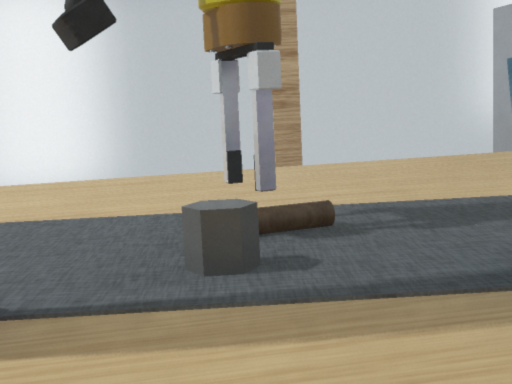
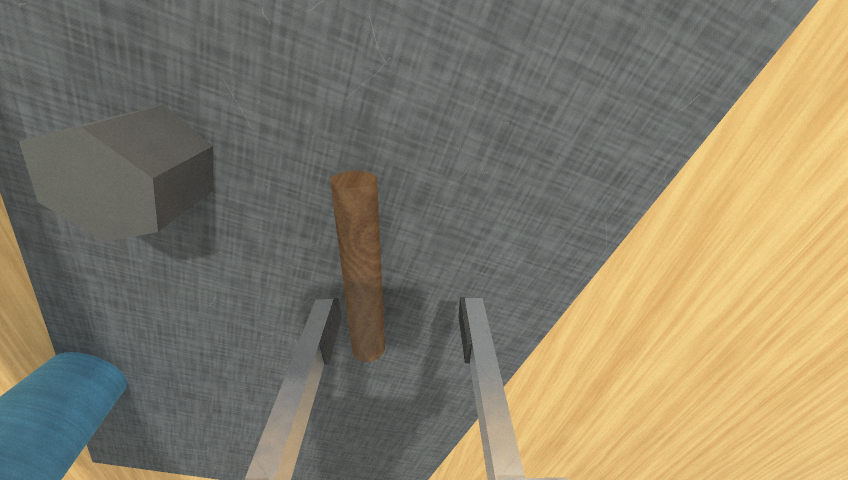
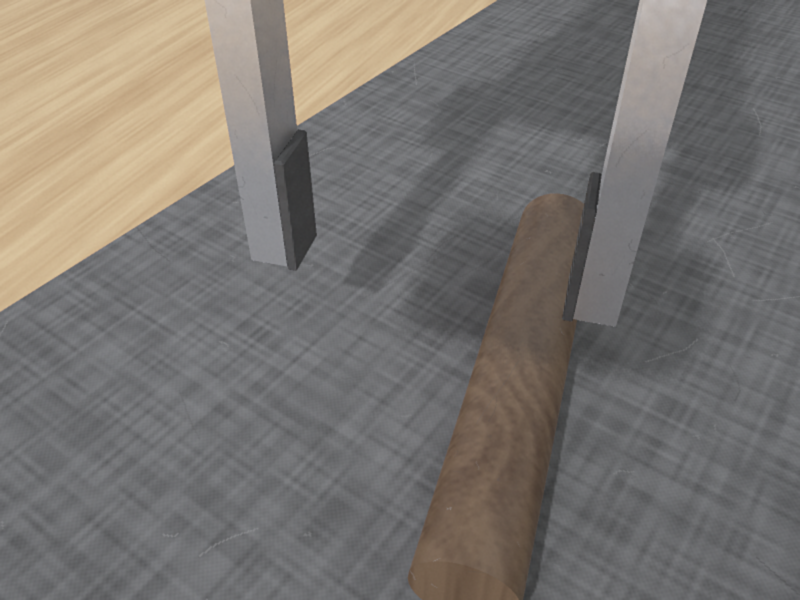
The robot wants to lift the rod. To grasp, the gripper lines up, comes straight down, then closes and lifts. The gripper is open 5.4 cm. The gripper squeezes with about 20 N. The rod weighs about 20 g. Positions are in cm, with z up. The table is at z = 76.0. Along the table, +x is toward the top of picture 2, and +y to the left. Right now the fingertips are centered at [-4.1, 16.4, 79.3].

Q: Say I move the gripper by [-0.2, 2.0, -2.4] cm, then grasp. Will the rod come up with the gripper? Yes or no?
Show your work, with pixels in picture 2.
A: Open fingertips: [312, 278] and [416, 277]
Their height above the table: 1.0 cm
Way in: clear.
The fingers overlap it by 1.0 cm from their tips.
Width at the pads: 1.9 cm
Once gripped, the pads press on it about 5° from head-on.
Weight: about 20 g
Center of mass: [362, 277], 0.0 cm horizontally from the middle of where it's gripped
The pads can hold that.
Answer: Yes
